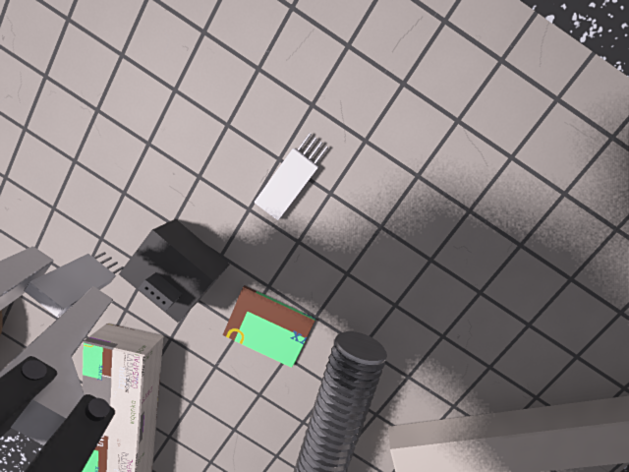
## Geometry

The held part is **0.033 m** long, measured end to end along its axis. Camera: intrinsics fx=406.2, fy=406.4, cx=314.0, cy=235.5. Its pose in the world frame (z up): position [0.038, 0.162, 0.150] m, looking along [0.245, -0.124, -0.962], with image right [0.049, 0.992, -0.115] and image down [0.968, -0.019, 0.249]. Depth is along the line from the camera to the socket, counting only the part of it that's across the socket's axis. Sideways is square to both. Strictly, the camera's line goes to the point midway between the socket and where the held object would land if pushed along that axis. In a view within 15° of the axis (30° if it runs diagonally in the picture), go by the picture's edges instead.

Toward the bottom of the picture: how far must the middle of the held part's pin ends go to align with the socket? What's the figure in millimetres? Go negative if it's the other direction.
+17.8
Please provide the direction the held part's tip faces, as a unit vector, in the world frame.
[-0.02, -0.02, -1.00]
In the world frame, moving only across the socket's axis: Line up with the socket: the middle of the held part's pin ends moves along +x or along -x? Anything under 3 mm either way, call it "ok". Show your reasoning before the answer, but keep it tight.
Move toward the bottom of the picture ≈ 17.8 mm, along [0.87, 0.50, 0.00]
Move to the far side ≈ -4.7 mm, along [0.50, -0.87, 0.00]
x: 17.8 × 0.87 + -4.7 × 0.5 = 13.1 mm
Answer: +x
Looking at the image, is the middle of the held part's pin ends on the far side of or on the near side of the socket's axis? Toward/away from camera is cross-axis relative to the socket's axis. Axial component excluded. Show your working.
Tip at (113, 260), socket at (155, 295)
Gap along the axis ≈ 0.3 mm
Pushed straight in, it lands at (114, 260)
Its miss has a component of 12.0 px to the far side
Scale that way ≈ 2.54 px/mm
Offset = 12.0 / 2.54 = 4.7 mm
Answer: far side
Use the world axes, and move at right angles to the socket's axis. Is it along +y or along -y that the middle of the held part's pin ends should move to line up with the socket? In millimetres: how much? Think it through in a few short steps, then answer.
Move toward the bottom of the picture ≈ 17.8 mm, along [0.87, 0.50, 0.00]
Move to the far side ≈ -4.7 mm, along [0.50, -0.87, 0.00]
y: 17.8 × 0.5 + -4.7 × -0.87 = 13.0 mm
Answer: 13.0 mm +y
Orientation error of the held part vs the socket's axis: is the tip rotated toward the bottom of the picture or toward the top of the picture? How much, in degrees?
1° up
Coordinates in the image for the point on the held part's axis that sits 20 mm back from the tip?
(74, 282)
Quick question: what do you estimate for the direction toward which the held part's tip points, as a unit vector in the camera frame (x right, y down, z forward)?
[0.10, -0.26, 0.96]
